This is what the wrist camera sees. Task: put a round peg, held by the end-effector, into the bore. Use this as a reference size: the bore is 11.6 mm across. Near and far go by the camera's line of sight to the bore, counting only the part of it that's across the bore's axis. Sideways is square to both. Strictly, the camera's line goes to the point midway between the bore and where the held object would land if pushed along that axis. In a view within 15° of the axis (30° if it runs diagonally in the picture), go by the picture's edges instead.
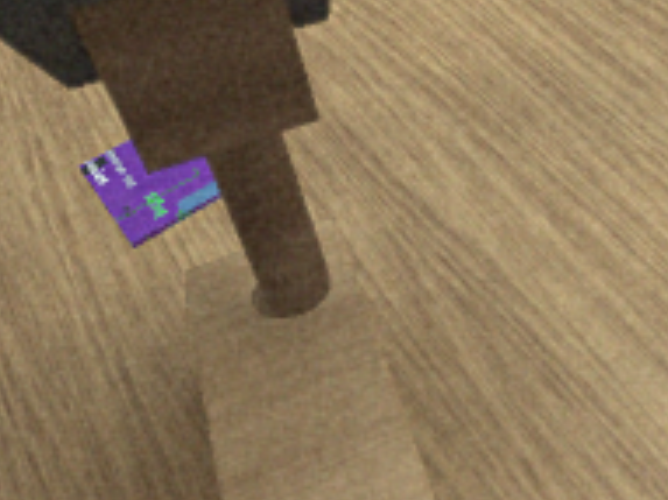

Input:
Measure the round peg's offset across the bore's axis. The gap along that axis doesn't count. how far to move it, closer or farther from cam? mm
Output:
farther, 8 mm

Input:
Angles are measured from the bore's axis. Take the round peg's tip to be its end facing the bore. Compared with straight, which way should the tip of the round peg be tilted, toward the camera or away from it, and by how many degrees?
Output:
Toward the camera, 2.9°

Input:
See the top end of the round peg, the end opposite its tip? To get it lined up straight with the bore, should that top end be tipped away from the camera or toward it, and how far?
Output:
Away from the camera, 2.9 degrees.
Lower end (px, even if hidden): (299, 292)
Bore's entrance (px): (285, 289)
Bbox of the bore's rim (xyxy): [251, 262, 319, 318]
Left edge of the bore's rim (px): (252, 303)
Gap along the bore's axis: 7 mm
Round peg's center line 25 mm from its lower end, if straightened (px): (263, 187)
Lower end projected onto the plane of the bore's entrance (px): (308, 318)
